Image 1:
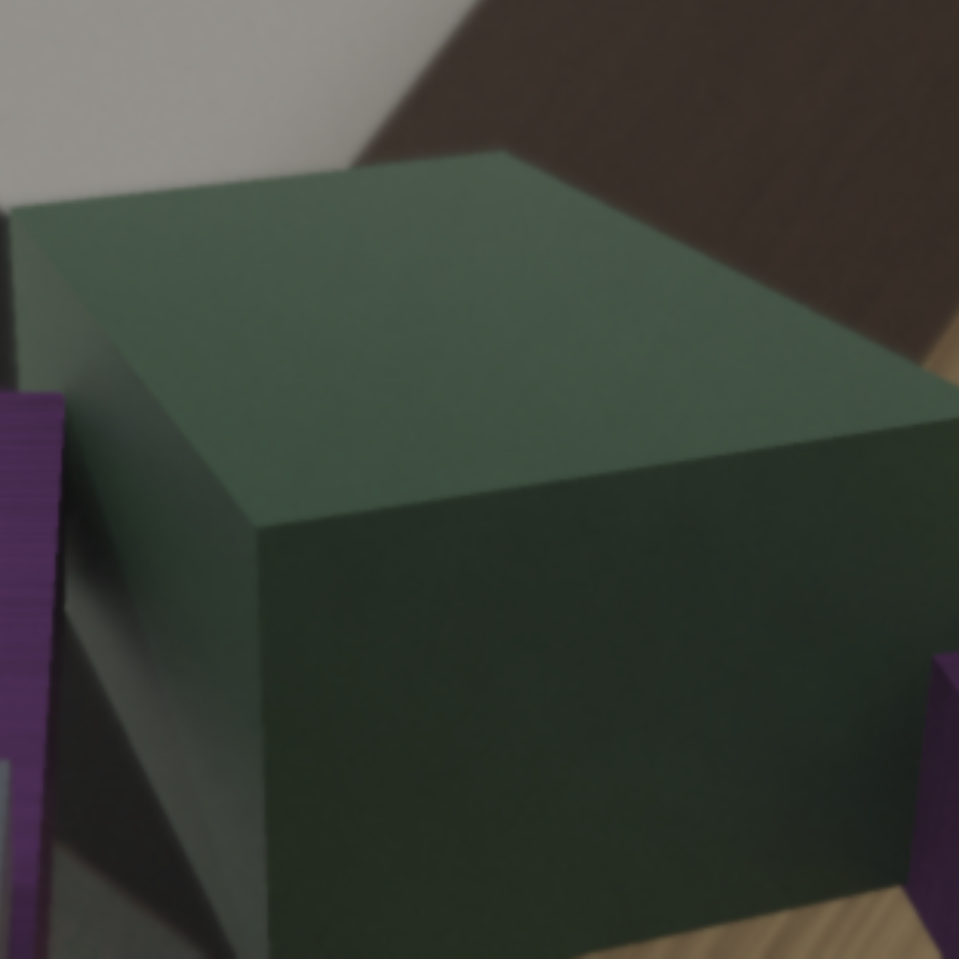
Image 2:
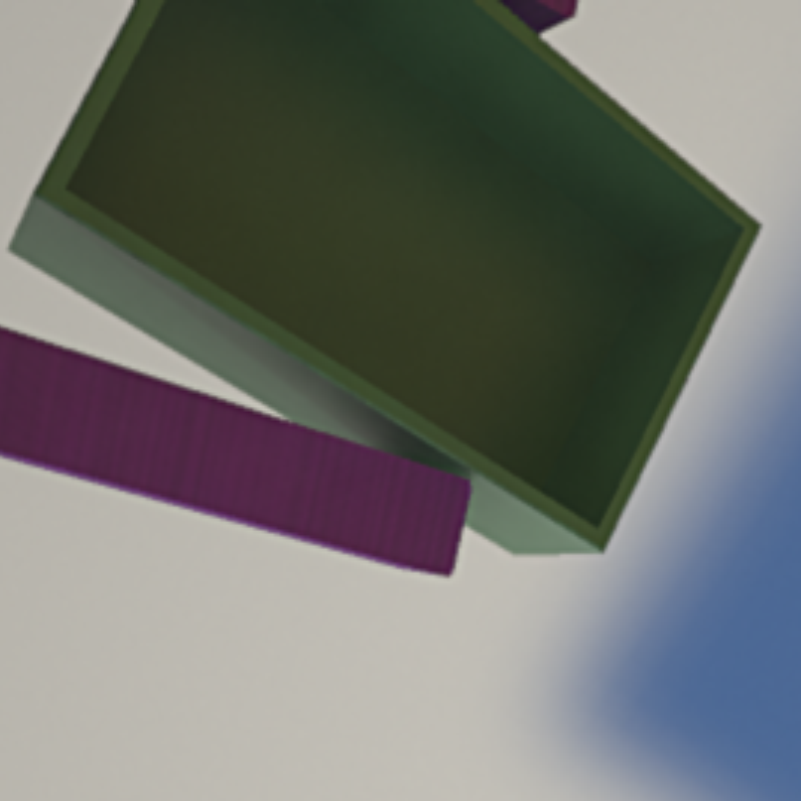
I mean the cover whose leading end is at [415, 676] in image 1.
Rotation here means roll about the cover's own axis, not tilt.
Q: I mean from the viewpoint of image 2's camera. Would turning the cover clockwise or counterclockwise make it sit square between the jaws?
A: counterclockwise

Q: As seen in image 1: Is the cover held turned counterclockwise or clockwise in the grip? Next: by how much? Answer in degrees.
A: 15° counterclockwise

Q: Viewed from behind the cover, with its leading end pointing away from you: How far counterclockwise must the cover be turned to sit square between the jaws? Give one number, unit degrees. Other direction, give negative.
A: -15
